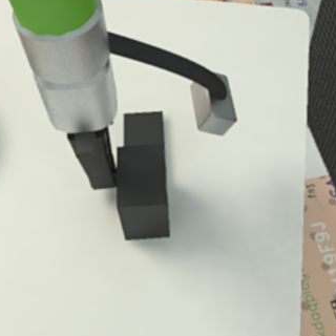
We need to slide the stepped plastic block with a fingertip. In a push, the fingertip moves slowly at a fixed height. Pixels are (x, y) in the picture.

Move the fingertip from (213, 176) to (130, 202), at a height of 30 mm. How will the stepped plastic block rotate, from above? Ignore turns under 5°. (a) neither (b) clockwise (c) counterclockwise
b
